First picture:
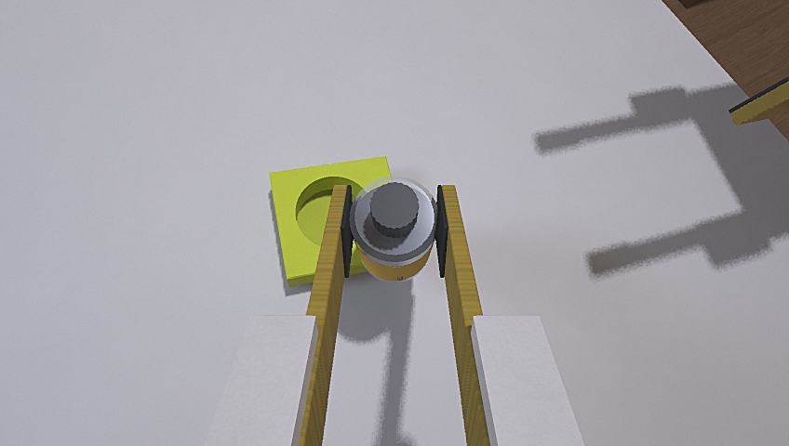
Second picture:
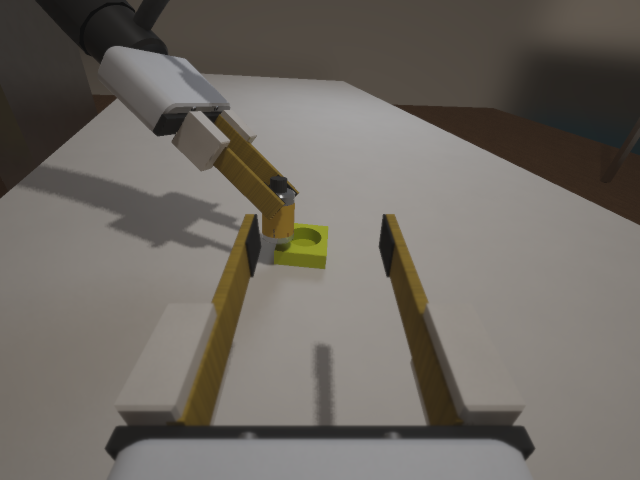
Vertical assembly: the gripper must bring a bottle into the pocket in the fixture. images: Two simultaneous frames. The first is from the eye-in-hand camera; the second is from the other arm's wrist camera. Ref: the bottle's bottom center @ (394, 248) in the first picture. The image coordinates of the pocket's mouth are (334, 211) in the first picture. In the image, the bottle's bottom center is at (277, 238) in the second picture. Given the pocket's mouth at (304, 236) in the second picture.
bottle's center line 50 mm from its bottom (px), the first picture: (394, 215)
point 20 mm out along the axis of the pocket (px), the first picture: (336, 195)
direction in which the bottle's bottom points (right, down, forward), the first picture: [0.00, 0.28, 0.96]
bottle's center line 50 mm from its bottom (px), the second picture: (278, 189)
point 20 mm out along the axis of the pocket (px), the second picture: (305, 220)
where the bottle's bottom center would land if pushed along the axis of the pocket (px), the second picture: (277, 245)
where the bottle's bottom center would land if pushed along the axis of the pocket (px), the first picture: (391, 254)
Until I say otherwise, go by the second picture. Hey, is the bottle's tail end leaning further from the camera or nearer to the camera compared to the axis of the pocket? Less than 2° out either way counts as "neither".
further
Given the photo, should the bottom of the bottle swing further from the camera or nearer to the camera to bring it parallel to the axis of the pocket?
further
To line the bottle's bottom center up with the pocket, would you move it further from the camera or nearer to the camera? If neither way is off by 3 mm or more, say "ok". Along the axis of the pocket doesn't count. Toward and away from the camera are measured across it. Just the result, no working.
further
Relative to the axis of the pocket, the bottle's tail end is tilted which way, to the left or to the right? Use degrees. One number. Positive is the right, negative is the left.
0
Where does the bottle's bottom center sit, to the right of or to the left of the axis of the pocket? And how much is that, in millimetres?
left, 27 mm
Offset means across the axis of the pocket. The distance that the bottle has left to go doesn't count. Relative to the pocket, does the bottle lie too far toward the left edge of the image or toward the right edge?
It lies too far toward the left edge.
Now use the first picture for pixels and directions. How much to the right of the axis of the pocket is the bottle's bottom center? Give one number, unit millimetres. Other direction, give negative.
31
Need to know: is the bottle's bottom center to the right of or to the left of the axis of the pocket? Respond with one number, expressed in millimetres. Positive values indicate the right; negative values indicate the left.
31
